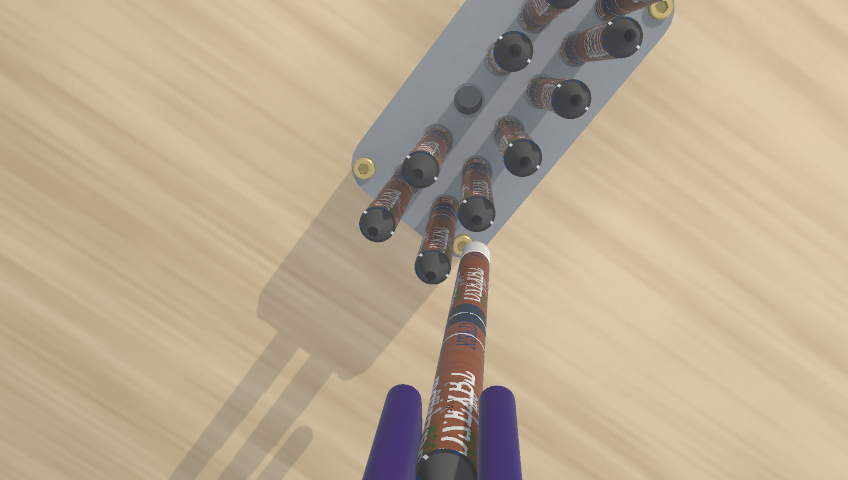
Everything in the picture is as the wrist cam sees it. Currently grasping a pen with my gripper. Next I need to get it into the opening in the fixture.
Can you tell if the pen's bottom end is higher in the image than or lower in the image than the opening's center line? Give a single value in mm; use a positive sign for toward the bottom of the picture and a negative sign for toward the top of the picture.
38
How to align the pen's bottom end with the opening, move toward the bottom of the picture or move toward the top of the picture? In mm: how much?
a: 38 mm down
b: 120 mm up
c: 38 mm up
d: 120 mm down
c
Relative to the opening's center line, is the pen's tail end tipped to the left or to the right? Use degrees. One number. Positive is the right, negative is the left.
-2
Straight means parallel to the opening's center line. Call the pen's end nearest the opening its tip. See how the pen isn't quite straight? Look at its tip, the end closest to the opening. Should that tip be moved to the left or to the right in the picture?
Left
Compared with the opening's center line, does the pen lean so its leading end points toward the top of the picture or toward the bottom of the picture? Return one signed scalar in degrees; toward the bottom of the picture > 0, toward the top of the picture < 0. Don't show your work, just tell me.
0
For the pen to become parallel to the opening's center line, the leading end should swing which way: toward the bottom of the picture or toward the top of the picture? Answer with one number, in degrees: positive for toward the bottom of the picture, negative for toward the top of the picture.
0
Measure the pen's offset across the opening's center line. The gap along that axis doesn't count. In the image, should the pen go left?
Yes
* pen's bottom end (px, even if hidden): [475, 254]
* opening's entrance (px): [468, 100]
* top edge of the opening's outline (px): [468, 85]
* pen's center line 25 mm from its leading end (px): [472, 283]
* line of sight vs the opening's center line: 2°
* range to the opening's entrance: 19.1 cm
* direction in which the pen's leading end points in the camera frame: [0.11, -0.24, 0.97]
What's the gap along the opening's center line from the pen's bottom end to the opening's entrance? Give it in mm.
Can't tell exactly from nearly end-on: about 17 to 37 mm. A look from the side would help.
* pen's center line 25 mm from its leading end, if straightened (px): [476, 283]
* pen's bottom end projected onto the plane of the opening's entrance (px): [475, 235]
